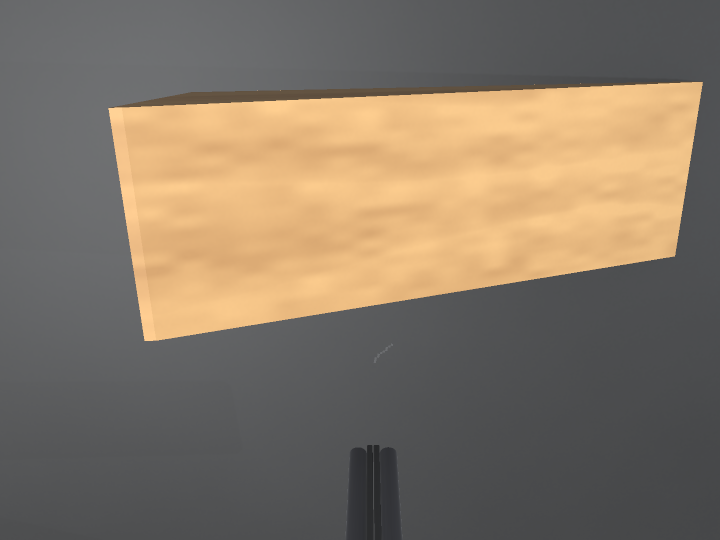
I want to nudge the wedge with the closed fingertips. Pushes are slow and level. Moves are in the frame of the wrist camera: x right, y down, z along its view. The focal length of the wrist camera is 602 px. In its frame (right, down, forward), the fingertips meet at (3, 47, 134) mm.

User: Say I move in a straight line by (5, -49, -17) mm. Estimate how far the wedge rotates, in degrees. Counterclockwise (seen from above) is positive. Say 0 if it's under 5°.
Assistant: 9

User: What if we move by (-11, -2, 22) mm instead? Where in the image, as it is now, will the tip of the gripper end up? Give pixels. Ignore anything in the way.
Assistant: (327, 446)
